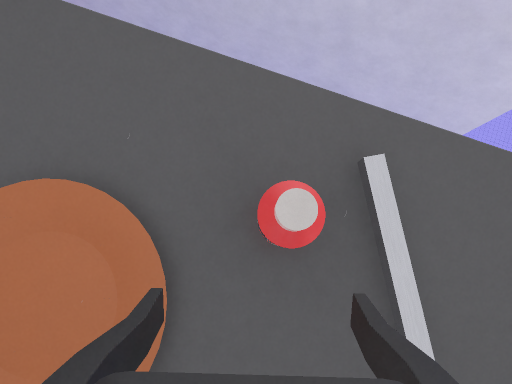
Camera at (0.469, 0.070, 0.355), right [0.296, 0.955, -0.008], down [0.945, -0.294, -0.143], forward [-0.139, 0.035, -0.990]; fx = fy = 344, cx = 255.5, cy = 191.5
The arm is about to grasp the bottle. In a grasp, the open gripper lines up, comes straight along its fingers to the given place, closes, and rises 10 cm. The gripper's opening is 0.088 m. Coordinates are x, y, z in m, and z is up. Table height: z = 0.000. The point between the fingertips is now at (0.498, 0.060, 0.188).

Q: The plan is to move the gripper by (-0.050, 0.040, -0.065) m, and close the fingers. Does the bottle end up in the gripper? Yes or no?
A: Yes
